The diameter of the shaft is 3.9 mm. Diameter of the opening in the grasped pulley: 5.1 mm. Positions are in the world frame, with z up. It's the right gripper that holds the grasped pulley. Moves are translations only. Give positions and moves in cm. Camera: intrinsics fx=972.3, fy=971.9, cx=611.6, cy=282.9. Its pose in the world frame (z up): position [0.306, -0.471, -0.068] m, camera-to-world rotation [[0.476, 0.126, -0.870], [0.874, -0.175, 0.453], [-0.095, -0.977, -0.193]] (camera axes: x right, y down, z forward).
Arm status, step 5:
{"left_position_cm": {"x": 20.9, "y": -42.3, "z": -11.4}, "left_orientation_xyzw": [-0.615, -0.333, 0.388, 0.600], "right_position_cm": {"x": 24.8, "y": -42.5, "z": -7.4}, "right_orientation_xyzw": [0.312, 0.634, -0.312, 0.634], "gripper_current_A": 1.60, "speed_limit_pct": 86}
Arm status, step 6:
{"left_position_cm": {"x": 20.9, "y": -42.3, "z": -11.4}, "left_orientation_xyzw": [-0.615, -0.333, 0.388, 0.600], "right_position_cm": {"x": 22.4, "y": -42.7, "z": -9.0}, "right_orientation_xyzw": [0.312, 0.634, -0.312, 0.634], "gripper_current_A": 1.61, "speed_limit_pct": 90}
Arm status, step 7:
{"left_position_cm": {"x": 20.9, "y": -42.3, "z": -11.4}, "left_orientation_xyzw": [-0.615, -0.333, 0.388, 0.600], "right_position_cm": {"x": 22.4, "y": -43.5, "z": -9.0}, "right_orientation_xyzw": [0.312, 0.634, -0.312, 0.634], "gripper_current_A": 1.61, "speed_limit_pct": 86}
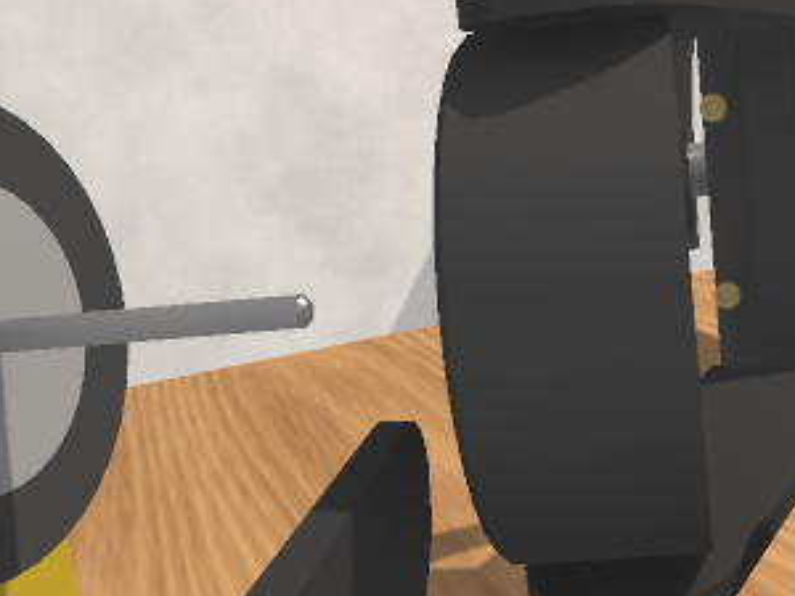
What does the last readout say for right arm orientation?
[0.312, 0.634, -0.312, 0.634]

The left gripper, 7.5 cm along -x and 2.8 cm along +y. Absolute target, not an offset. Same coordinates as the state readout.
{"x": 13.4, "y": -39.5, "z": -11.4}
